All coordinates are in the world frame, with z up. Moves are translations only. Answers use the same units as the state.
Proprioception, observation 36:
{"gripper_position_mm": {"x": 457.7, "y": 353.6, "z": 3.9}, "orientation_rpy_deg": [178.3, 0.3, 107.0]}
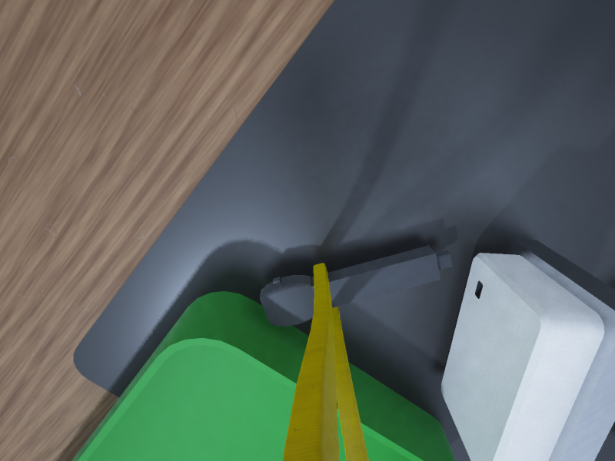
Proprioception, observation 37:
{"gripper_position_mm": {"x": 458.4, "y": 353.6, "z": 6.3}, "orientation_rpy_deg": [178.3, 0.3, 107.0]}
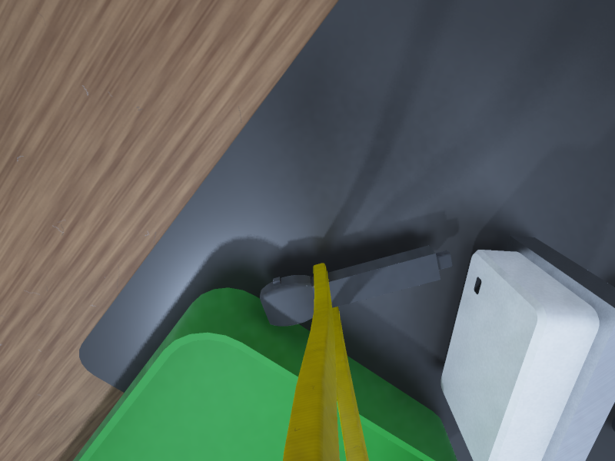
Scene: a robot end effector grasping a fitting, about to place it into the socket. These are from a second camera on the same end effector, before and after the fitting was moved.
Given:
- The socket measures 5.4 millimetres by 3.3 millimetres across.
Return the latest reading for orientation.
[178.3, 0.3, 107.0]
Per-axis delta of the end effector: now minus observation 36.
{"x": 0.7, "y": 0.0, "z": 2.4}
